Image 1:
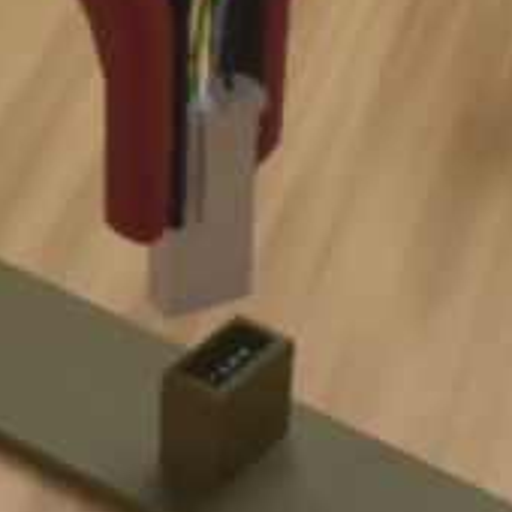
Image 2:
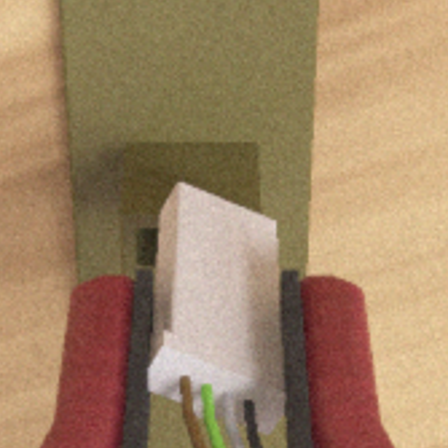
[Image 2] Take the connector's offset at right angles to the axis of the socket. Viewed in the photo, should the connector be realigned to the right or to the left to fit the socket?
Left

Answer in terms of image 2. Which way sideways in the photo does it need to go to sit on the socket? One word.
left

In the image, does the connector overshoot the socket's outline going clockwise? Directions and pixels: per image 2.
Yes.

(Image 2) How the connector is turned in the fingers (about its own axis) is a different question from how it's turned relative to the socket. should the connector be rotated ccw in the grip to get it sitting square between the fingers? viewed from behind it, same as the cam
yes

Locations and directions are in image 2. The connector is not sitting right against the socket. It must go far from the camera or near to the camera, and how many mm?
Far from the camera, by 6.3 mm.
